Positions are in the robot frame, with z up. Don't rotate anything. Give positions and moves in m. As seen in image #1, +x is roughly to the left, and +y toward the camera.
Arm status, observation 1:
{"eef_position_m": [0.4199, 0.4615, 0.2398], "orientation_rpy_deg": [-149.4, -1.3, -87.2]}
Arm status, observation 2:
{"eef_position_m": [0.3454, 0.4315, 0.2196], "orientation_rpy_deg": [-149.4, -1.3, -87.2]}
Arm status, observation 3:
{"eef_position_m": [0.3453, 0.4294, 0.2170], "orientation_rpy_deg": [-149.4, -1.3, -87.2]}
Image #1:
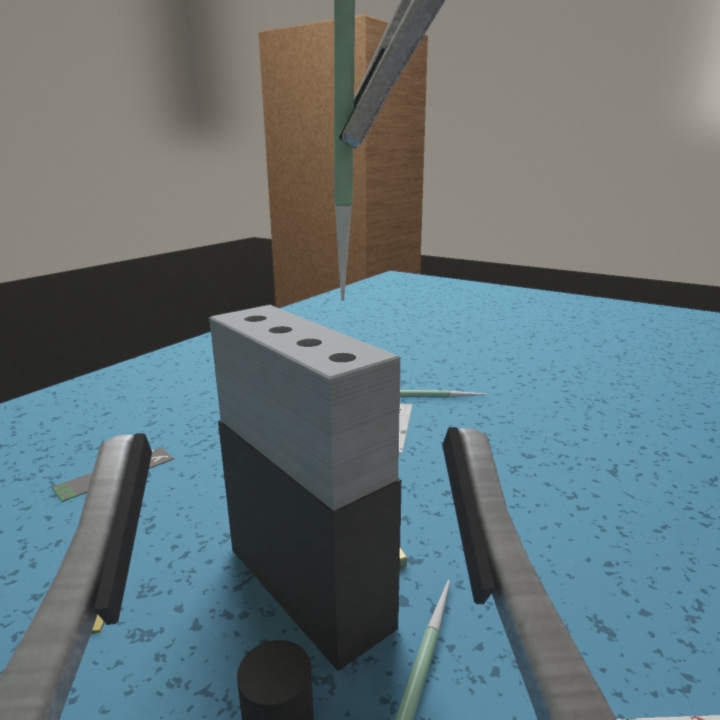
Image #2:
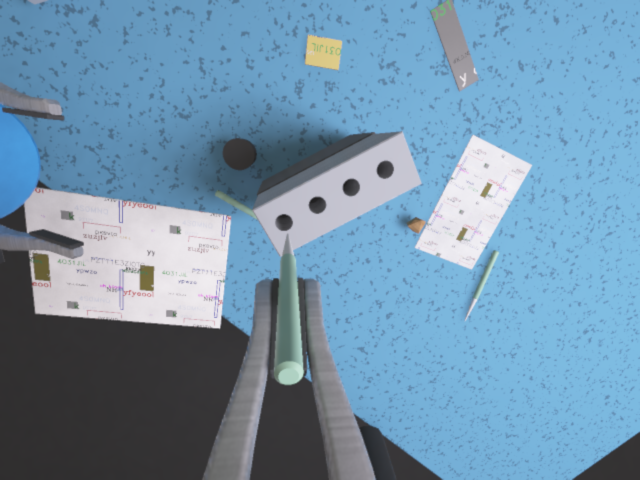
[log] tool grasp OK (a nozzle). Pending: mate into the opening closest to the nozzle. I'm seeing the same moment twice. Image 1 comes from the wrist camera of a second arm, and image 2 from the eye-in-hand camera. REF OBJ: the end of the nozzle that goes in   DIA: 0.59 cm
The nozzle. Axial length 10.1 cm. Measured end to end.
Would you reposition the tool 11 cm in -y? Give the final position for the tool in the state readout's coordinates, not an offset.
[0.3453, 0.3194, 0.2170]
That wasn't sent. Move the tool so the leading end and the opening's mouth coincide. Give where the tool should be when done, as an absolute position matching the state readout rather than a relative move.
[0.3460, 0.4312, 0.1948]
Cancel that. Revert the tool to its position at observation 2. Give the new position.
[0.3454, 0.4315, 0.2196]
